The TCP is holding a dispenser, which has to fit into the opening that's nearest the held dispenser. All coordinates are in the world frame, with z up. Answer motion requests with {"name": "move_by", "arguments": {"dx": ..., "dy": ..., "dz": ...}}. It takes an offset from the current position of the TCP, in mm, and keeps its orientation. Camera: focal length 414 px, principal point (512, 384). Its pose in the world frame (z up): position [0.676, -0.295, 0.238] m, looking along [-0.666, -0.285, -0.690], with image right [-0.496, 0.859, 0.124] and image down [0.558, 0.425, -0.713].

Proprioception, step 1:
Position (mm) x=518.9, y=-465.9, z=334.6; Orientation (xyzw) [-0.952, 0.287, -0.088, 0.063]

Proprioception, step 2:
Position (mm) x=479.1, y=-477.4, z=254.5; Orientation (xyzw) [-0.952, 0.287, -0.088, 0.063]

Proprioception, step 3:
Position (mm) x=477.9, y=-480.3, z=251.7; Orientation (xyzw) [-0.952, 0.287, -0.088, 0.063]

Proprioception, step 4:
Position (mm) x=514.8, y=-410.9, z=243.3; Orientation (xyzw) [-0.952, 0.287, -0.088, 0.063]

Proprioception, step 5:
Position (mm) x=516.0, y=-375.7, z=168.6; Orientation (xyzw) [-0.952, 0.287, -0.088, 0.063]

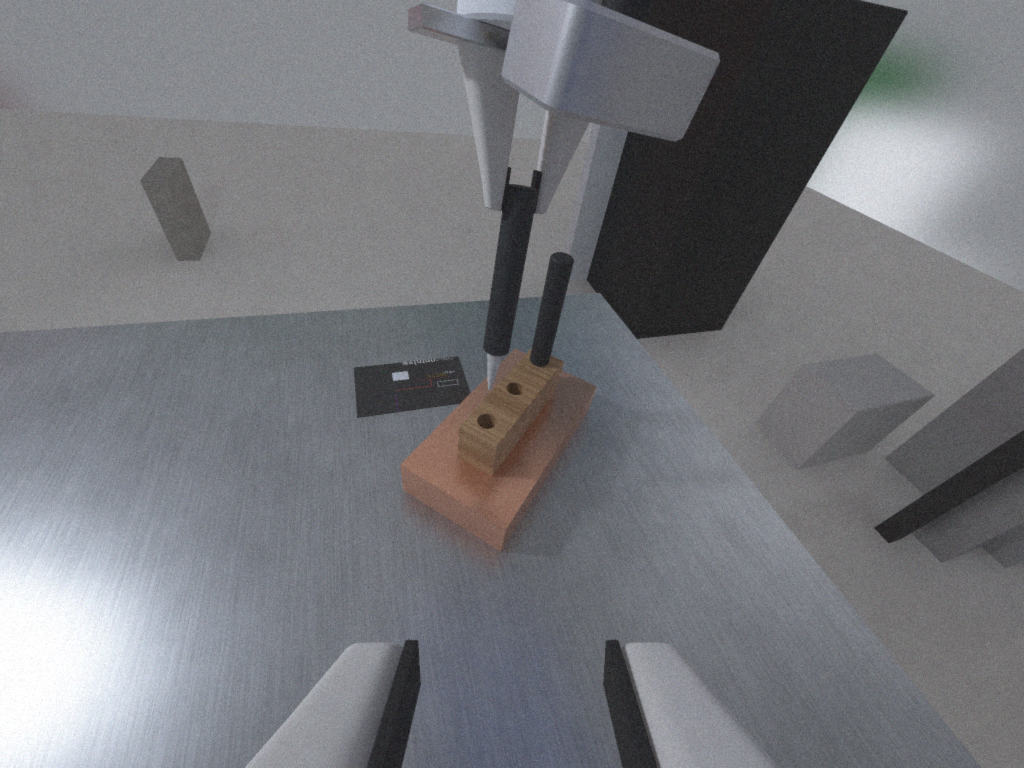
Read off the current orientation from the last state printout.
[-0.952, 0.287, -0.088, 0.063]
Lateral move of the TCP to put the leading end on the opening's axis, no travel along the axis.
{"name": "move_by", "arguments": {"dx": 1.0, "dy": 1.4, "dz": 0.0}}
